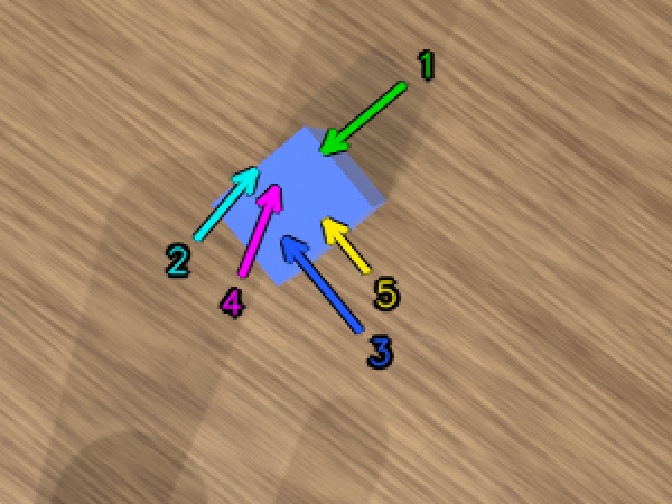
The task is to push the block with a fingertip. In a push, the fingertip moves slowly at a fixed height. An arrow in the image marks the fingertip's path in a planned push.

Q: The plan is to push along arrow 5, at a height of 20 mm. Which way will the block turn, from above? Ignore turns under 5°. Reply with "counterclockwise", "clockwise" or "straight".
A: straight
